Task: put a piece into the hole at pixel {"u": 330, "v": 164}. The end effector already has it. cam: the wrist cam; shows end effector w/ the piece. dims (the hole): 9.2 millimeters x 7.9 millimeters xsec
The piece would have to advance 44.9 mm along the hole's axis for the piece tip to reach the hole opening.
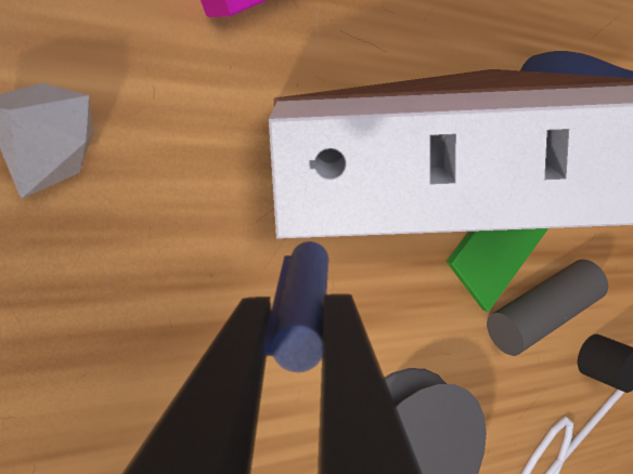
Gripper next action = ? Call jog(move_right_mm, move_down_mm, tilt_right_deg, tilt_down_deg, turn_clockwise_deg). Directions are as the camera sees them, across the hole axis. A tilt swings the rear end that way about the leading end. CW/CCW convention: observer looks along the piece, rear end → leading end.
jog(4.0, -9.7, 1, 1, 0)
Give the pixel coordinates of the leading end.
(309, 259)
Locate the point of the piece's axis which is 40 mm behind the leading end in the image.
(297, 345)
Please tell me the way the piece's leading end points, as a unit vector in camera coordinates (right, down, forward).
[0.04, -0.31, 0.95]
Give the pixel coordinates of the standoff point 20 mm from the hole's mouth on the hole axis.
(330, 182)
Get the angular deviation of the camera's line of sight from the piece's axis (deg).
18.9 deg
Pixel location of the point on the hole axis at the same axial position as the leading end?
(330, 213)
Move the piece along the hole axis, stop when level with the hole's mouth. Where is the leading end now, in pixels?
(314, 201)
